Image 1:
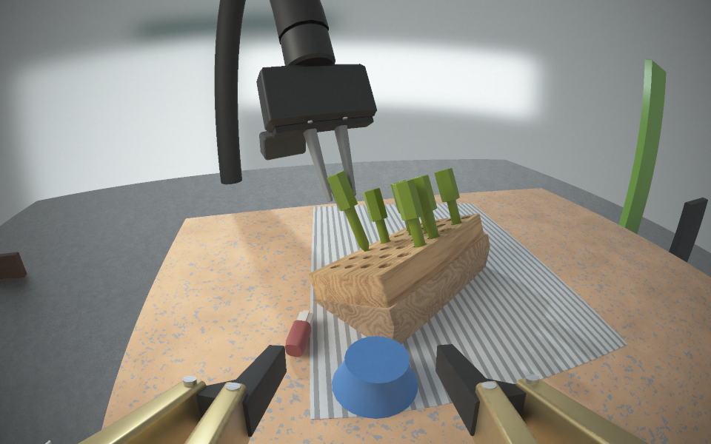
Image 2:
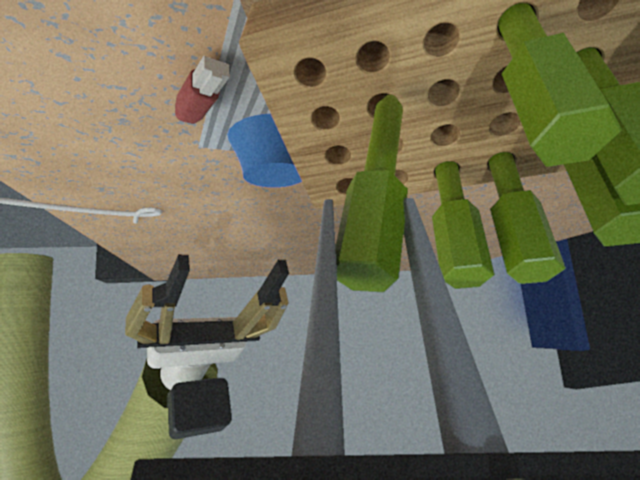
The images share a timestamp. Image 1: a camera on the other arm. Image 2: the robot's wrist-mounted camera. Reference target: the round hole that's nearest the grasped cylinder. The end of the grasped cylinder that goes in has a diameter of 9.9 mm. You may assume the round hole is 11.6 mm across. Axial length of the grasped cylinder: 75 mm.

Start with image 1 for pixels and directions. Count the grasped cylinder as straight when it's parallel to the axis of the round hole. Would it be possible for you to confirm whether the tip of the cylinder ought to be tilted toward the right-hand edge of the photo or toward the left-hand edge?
It ought to be tilted toward the left-hand edge.

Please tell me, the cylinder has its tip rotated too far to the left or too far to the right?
Too far to the right.

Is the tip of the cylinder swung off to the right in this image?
Yes.

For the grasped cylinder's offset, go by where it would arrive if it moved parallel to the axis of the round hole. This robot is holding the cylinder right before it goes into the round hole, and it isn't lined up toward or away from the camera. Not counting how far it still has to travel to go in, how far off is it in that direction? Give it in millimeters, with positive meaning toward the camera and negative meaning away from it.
-6.9 mm

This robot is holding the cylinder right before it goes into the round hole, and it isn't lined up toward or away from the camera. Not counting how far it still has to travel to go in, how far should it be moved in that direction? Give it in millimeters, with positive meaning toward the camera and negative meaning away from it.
+6.9 mm

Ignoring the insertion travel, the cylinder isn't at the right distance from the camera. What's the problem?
It's too far from the camera.

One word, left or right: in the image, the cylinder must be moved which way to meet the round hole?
right

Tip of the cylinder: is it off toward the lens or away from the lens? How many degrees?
Away from the lens, 6°

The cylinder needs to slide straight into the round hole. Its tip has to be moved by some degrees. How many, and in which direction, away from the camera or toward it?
6 degrees, toward the camera.
